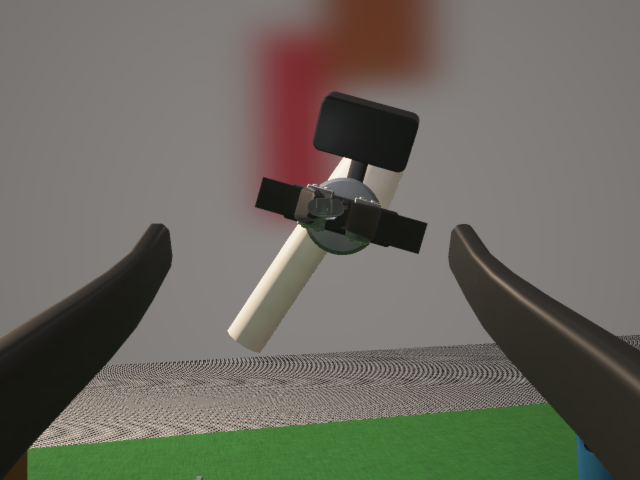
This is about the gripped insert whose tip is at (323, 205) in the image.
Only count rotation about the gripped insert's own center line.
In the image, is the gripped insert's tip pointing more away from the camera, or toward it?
toward

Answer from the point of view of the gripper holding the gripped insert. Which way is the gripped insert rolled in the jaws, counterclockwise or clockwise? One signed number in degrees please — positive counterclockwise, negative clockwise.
-17

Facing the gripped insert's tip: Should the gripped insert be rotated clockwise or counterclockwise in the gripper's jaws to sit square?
clockwise

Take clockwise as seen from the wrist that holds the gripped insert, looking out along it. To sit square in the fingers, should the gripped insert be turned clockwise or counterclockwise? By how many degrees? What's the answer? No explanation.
17° counterclockwise
